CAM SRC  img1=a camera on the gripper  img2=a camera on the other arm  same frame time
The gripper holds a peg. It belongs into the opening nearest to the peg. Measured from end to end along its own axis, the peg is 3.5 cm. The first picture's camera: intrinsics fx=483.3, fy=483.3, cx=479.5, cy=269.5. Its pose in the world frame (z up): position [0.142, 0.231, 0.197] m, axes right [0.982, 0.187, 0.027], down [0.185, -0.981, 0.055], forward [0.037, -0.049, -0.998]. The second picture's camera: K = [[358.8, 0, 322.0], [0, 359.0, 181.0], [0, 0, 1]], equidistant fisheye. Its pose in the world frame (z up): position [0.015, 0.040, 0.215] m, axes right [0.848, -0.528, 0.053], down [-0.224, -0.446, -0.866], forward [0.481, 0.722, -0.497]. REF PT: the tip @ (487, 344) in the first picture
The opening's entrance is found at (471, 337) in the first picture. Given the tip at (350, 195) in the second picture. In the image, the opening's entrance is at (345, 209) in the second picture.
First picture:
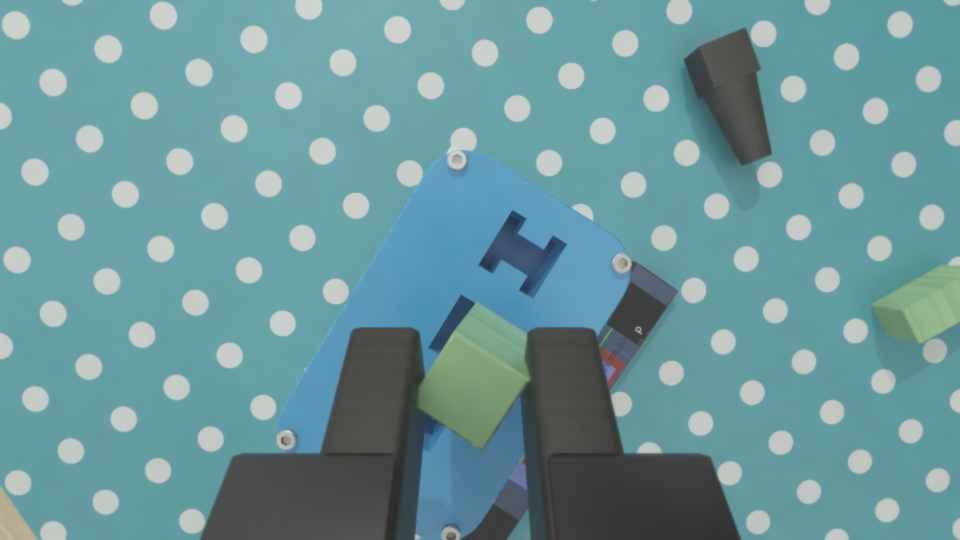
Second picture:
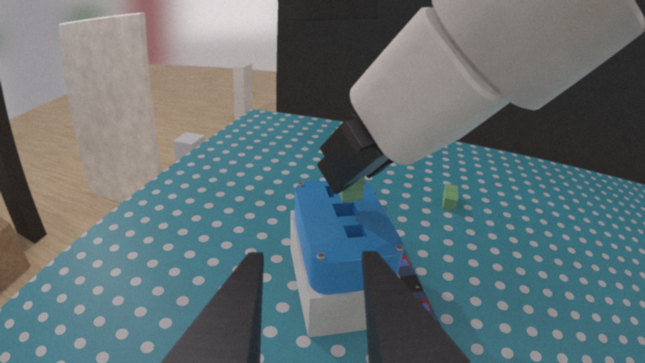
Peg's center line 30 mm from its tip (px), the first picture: (471, 383)
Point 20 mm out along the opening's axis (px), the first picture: (472, 355)
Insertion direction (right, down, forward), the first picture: [-0.03, -0.06, 1.00]
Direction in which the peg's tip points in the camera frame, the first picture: [0.11, -0.08, 0.99]
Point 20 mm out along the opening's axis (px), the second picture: (348, 185)
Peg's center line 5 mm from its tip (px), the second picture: (350, 189)
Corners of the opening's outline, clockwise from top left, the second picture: (331, 203), (353, 202), (359, 215), (337, 216)
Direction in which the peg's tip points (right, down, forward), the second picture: [0.03, 0.81, 0.59]
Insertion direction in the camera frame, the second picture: [-0.05, 0.87, 0.50]
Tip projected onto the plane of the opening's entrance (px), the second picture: (348, 207)
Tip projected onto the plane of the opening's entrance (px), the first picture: (485, 336)

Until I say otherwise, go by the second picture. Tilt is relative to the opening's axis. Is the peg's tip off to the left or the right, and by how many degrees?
The right, 3.9°

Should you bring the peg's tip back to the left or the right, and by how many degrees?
The left, 3.9°

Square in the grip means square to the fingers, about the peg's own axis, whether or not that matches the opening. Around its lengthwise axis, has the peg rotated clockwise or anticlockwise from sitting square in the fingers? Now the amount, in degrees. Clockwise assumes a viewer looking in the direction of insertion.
Clockwise, 31.8°

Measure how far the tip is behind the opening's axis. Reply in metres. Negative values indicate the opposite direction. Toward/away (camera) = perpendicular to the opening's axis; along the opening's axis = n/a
+0.0030

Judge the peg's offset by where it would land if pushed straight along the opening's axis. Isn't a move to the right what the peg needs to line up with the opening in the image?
No

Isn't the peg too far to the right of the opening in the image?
Yes

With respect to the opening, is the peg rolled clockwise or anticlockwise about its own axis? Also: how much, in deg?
Clockwise, 0.3°

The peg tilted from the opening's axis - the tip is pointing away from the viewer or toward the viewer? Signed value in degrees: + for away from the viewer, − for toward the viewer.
+6.9
